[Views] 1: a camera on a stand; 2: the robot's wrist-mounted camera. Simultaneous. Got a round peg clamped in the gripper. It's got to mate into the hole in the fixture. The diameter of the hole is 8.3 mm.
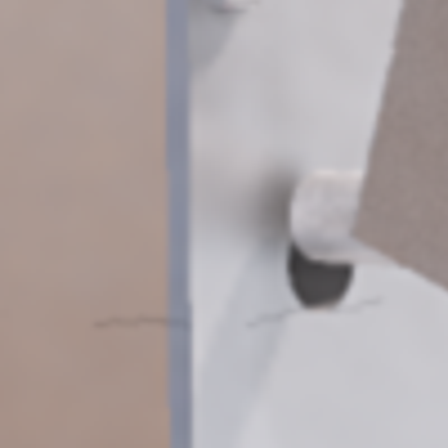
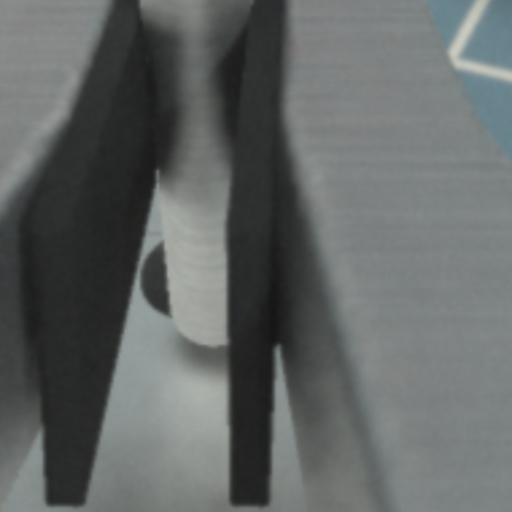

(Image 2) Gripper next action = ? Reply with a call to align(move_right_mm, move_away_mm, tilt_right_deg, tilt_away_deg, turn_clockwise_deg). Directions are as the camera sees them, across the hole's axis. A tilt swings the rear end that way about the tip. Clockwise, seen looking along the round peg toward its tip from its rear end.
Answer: align(-2.0, 4.5, 0, 0, 0)
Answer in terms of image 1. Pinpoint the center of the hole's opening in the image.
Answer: (321, 263)
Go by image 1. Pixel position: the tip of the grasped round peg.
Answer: (320, 215)
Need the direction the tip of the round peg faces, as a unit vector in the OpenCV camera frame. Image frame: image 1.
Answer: [-0.61, 0.00, 0.79]
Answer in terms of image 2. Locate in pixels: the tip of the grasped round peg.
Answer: (216, 303)
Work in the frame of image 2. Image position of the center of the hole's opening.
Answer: (189, 274)
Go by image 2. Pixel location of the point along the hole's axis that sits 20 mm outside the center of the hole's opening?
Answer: (175, 110)
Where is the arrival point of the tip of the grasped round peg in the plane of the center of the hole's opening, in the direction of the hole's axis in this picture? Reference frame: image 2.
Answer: (217, 320)
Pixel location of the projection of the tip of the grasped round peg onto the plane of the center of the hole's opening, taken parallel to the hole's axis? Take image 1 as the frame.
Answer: (299, 213)
